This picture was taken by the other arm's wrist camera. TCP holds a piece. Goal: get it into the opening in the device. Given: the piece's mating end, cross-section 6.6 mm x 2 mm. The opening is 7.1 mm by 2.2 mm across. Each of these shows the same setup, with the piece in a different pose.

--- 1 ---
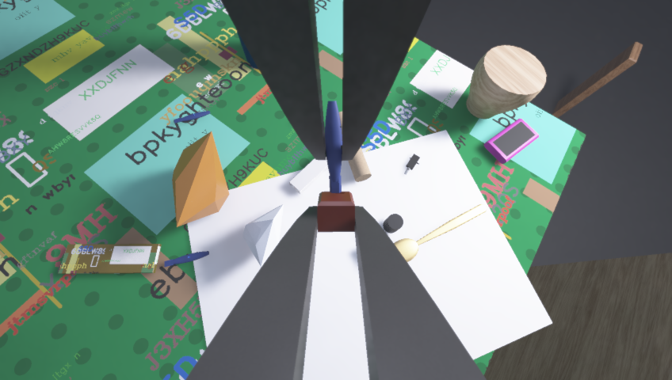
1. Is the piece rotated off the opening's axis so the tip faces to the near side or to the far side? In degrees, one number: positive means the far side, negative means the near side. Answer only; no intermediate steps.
0

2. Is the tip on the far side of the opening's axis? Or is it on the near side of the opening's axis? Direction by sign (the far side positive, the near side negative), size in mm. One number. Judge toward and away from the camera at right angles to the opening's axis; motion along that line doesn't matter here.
-1.6
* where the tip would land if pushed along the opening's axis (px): (335, 193)

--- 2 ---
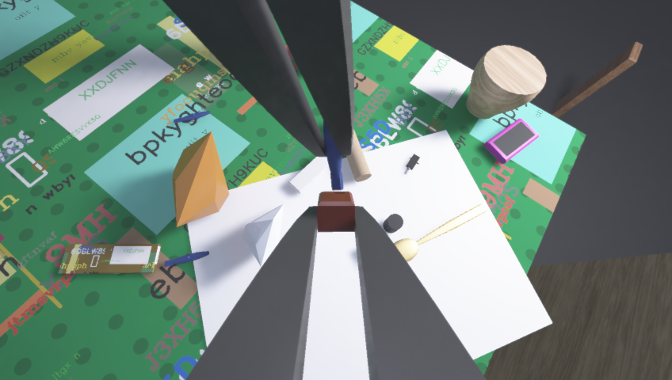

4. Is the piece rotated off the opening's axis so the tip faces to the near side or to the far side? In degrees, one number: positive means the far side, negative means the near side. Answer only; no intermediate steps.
-2

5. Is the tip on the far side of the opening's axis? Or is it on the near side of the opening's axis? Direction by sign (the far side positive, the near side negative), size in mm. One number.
-5.6
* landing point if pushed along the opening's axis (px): (337, 195)

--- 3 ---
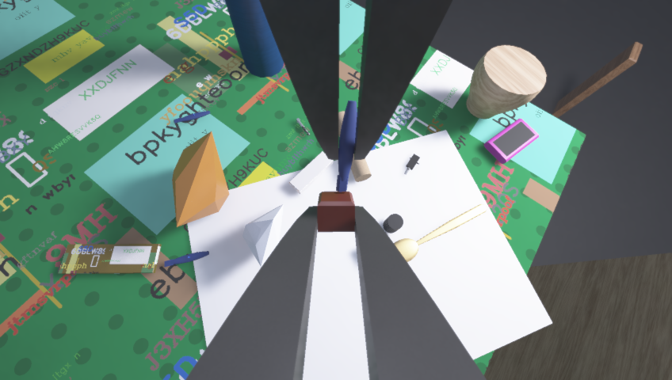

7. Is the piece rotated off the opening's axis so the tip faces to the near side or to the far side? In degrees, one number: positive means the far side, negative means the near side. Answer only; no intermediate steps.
7

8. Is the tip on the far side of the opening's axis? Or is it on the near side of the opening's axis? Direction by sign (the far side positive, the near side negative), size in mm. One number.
0.2
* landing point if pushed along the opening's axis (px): (341, 192)

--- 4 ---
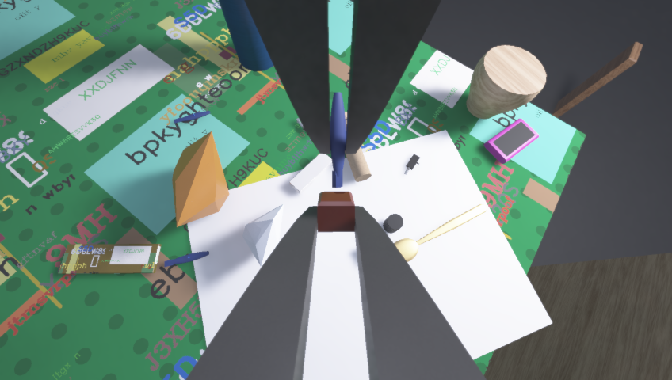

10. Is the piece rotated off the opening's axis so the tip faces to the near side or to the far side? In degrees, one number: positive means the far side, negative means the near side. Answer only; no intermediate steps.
2

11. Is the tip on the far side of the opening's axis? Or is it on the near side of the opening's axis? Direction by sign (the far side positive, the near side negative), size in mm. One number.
-4.0
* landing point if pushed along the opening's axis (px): (338, 195)

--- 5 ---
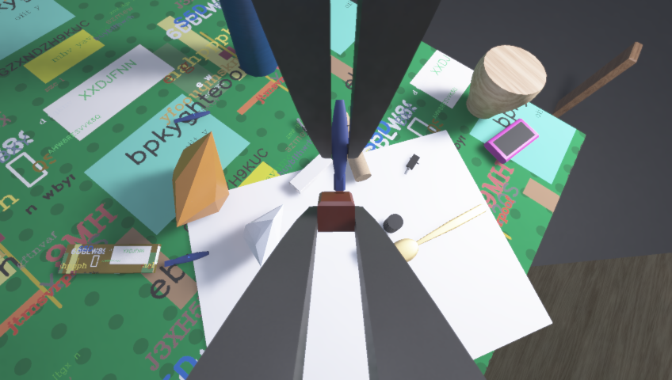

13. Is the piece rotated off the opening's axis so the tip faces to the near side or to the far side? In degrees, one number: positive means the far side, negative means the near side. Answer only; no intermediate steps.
0

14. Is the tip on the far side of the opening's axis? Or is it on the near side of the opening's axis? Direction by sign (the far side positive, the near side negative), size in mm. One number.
0.0
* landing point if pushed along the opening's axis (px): (339, 192)

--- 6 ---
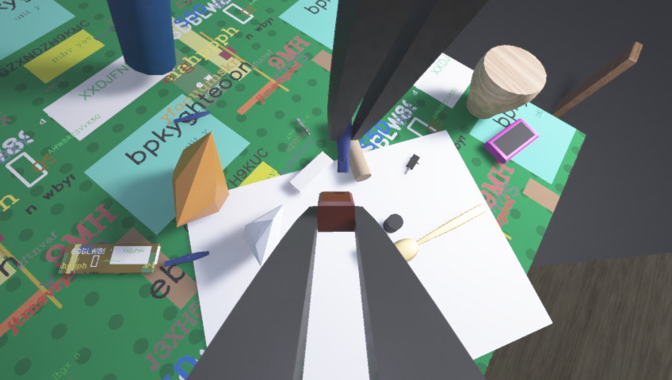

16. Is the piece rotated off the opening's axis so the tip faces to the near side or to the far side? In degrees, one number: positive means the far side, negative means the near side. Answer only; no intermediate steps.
-7

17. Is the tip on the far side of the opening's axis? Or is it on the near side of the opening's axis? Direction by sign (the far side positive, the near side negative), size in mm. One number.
6.8
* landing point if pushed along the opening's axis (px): (343, 189)

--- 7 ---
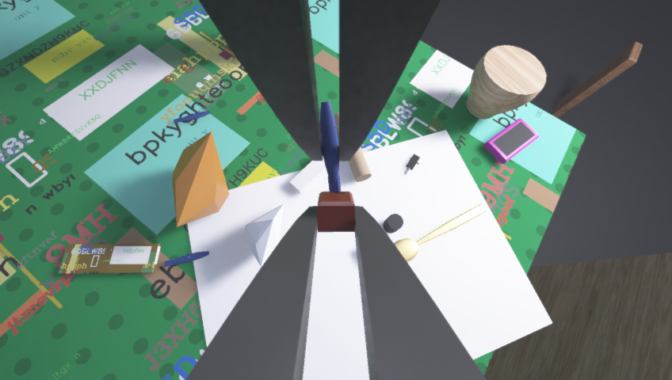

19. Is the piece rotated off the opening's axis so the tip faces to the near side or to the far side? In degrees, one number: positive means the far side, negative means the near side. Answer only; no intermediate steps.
8

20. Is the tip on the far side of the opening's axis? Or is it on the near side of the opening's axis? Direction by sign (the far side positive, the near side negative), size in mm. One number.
-0.4
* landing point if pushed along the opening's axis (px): (335, 193)
